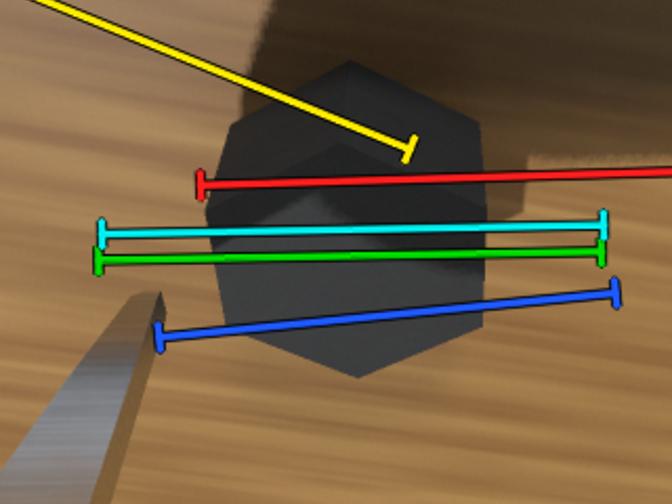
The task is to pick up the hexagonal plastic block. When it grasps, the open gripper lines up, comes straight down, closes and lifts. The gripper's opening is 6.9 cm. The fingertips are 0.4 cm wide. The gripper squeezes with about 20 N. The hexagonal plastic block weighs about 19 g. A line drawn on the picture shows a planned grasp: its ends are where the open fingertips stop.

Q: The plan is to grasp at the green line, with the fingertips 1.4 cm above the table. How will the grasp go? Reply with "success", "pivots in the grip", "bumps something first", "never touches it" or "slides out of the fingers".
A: success
